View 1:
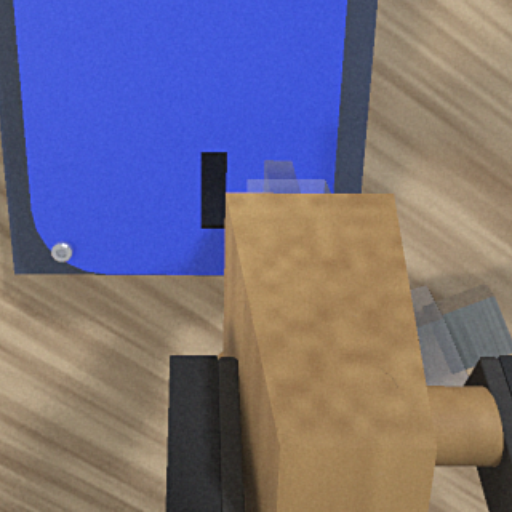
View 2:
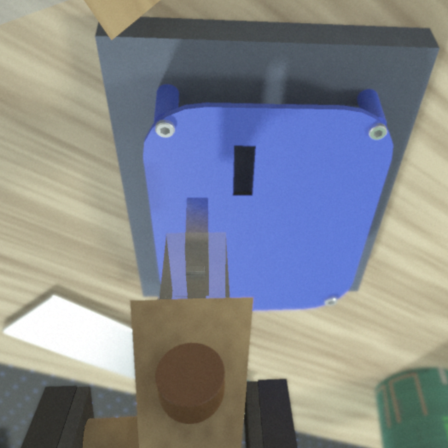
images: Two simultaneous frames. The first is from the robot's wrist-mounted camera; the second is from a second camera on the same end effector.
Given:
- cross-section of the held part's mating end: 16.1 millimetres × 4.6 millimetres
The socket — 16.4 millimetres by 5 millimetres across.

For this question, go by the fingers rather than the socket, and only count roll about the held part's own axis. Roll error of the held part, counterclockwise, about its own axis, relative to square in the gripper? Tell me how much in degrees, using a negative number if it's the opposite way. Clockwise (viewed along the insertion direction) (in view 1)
0

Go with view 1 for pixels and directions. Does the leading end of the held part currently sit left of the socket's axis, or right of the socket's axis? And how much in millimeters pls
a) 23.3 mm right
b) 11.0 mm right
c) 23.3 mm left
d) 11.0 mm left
b

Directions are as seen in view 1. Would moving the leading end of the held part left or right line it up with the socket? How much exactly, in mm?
left, 11.0 mm

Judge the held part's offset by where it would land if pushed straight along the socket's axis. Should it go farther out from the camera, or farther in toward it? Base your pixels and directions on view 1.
Farther out from the camera, 3.0 mm.

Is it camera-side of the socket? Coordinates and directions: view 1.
Yes.
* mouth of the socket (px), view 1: [213, 191]
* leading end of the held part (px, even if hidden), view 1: [275, 200]
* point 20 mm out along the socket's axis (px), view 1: [214, 249]
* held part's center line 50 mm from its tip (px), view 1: [322, 434]
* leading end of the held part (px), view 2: [198, 220]
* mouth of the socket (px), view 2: [243, 171]
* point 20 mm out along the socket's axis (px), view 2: [247, 237]
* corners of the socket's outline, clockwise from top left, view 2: [234, 145], [256, 145], [252, 195], [232, 195]
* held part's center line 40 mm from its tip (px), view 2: [195, 388]
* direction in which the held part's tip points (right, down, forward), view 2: [-0.09, -0.76, 0.65]
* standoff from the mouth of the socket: 11.5 mm
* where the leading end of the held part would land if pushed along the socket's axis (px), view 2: [199, 184]
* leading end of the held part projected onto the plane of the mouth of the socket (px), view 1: [269, 171]

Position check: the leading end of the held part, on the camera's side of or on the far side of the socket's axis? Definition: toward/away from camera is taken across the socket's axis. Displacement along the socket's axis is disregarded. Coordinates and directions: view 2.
far side

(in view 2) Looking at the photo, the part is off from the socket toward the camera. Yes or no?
No
